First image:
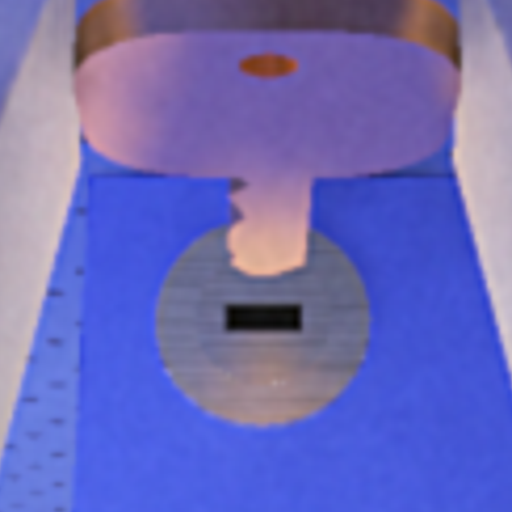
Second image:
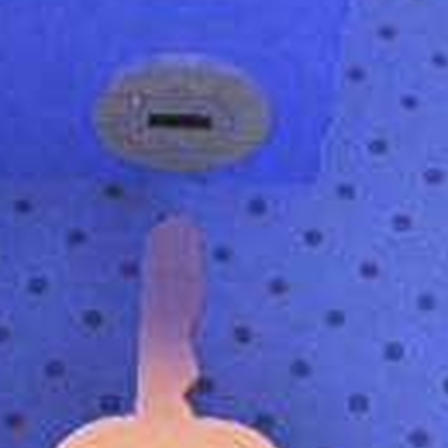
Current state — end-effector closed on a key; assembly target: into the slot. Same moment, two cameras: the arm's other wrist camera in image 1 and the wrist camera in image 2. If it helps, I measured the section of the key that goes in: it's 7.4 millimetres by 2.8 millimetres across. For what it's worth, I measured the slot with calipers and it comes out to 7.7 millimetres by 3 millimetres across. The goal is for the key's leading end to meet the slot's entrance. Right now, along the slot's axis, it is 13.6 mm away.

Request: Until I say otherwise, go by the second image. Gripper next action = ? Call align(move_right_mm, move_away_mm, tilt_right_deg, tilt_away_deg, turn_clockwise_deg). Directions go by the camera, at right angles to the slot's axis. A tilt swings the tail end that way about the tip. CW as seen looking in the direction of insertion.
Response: align(0.0, -0.9, 1, 3, 0)
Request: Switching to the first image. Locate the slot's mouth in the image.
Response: [262, 318]
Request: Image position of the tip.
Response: [262, 259]
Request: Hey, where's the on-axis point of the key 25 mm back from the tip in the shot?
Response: [265, 162]
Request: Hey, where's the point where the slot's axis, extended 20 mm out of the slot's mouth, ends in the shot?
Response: [262, 243]
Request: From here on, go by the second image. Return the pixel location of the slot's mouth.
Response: [180, 121]
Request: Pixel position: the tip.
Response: [177, 222]
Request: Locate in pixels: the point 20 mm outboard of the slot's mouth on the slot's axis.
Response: [176, 266]
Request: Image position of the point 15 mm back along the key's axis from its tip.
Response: [173, 333]
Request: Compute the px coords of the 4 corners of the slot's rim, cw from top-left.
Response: [148, 113], [212, 114], [211, 129], [148, 127]
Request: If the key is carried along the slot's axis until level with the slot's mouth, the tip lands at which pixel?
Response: [180, 125]
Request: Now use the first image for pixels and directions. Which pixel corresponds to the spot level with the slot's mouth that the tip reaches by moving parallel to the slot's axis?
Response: [263, 309]
